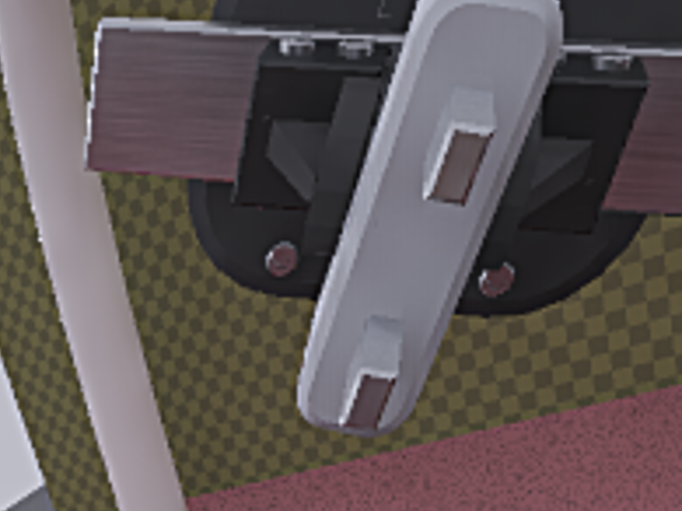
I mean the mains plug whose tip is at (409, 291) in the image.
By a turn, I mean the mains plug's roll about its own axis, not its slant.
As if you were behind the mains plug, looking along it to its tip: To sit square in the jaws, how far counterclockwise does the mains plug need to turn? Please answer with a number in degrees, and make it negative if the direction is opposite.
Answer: -5

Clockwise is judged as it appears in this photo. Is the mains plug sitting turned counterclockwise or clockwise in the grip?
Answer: clockwise
